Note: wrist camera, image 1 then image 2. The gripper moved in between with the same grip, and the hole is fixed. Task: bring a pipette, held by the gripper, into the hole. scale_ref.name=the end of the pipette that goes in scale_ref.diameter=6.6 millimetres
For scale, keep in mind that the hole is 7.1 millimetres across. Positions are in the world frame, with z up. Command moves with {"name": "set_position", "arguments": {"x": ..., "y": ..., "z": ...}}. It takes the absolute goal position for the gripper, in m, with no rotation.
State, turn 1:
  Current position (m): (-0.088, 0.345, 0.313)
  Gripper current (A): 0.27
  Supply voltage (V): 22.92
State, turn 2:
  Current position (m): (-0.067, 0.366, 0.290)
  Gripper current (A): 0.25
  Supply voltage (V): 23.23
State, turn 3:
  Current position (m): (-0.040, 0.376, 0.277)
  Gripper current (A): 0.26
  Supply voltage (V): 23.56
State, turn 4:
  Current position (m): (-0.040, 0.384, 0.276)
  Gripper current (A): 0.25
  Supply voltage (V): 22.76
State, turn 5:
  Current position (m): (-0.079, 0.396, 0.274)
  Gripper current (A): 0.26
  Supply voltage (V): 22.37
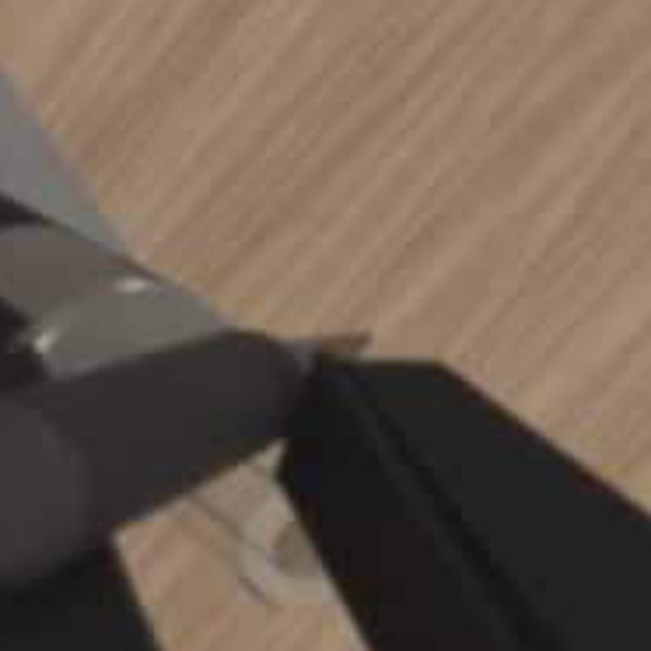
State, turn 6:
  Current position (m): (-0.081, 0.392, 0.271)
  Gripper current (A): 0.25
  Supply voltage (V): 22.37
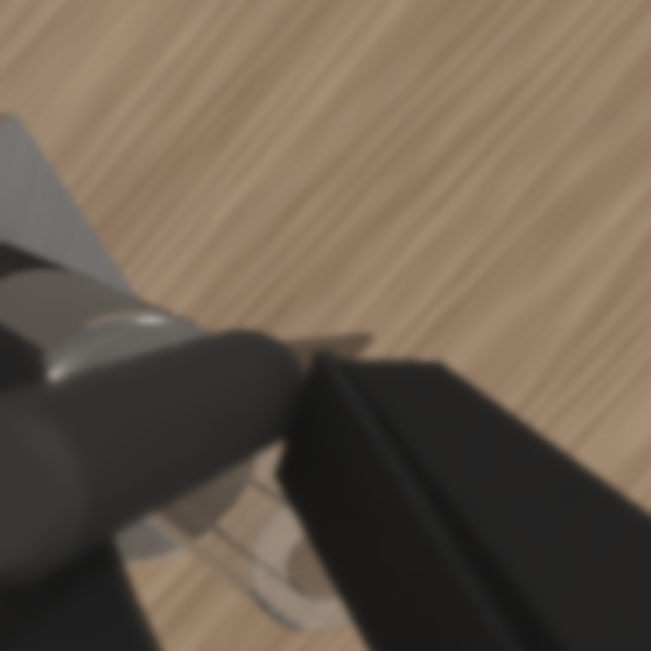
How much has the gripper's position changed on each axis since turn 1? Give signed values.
(0.007, 0.047, -0.042)

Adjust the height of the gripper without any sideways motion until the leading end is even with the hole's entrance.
{"name": "set_position", "arguments": {"x": -0.081, "y": 0.392, "z": 0.270}}
